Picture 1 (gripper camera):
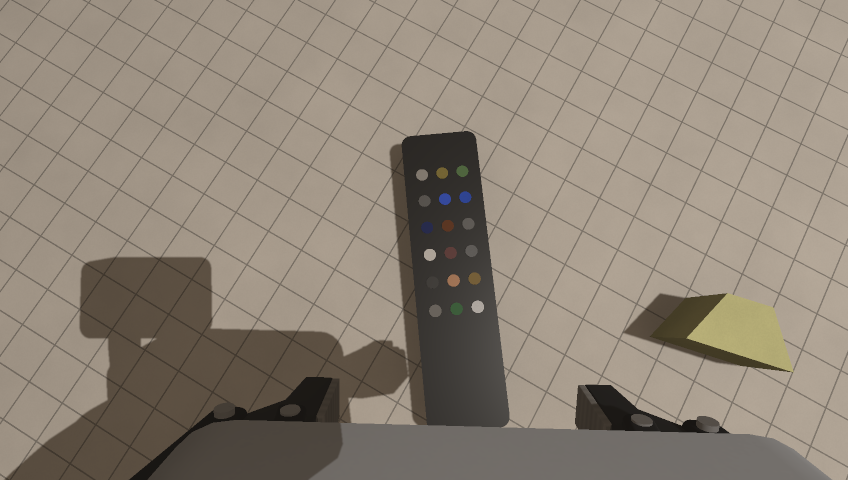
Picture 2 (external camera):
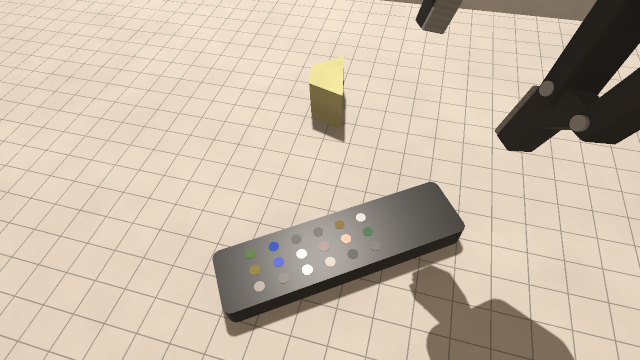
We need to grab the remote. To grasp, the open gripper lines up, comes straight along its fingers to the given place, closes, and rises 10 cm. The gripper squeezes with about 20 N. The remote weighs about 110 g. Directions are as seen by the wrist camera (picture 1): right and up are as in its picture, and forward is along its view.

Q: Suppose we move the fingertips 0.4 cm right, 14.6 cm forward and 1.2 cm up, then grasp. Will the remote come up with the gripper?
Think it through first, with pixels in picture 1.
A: Open fingertips: (390, 293) and (502, 296)
Their height above the table: 0.7 cm
Way in: clear.
The fingers overlap it by 1.4 cm from their tips.
Width at the pads: 4.6 cm
Once gripped, the pads press on it about 5° from head-on.
Weight: about 110 g
Center of mass: (451, 275)
The pads can hold that.
Answer: Yes.
